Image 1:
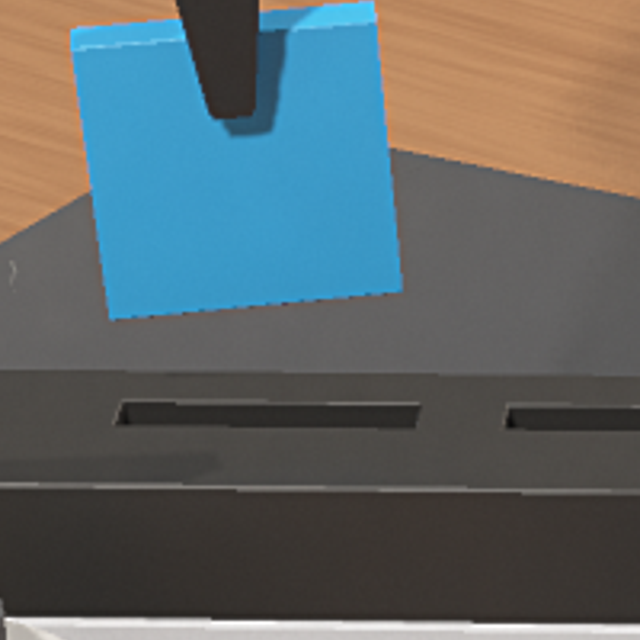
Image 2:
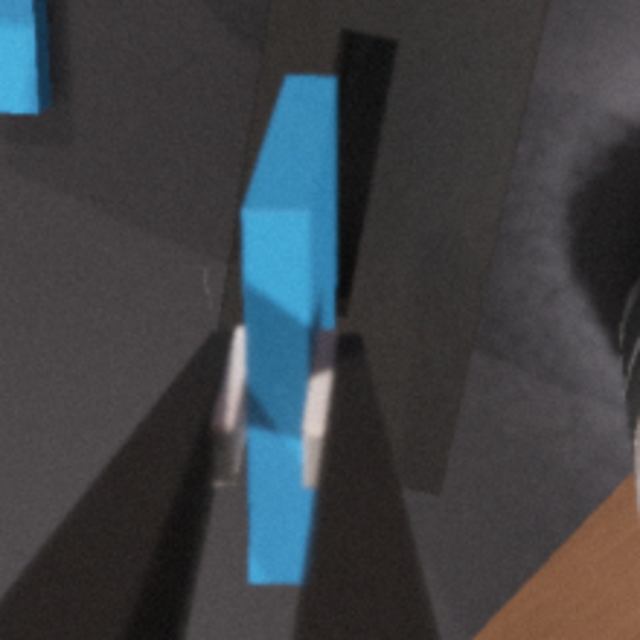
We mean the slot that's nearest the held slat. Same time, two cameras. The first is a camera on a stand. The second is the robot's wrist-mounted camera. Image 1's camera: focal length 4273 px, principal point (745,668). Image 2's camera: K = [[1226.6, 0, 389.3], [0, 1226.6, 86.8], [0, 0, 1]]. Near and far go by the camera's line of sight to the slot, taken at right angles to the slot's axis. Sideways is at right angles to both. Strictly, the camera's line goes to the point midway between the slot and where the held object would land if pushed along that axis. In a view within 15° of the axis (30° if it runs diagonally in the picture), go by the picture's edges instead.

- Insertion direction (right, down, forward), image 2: [0.13, -0.25, 0.96]
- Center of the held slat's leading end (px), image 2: (311,227)
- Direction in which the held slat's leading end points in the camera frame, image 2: [0.02, -0.30, 0.95]

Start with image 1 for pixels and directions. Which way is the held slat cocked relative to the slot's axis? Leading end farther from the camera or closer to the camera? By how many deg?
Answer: Farther, 6°
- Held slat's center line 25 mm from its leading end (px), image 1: (236,135)
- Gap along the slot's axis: 17.6 mm
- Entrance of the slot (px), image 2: (342,178)

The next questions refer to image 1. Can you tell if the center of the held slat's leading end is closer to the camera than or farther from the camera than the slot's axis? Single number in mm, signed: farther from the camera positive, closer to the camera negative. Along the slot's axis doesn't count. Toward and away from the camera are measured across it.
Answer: 1.1
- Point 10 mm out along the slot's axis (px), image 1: (263,348)

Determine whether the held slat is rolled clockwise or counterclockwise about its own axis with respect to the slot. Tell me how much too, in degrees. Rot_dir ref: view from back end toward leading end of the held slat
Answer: Counterclockwise, 9°
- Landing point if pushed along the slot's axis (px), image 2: (335,182)
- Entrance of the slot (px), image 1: (267,414)

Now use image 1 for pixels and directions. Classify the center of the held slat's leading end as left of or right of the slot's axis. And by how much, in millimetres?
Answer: Left, 0.5 mm

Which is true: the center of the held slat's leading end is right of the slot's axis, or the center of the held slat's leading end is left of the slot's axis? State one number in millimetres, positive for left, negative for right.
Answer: 0.5

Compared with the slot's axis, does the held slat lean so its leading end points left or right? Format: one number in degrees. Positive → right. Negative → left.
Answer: 3

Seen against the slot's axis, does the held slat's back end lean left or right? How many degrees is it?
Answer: Left, 3°
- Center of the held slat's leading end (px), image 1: (256,295)
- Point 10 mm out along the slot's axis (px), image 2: (330,203)
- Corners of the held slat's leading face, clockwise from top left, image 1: (109,298), (400,270), (402,292), (109,320)
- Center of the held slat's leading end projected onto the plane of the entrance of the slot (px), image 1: (263,411)
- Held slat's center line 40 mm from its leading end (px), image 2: (279,399)

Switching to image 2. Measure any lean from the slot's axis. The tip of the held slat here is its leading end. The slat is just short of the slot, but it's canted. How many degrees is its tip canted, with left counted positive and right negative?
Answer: +7°

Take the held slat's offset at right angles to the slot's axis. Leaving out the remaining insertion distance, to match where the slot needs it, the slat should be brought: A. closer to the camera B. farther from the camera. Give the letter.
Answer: A

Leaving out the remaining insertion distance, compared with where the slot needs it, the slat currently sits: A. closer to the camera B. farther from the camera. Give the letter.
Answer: B
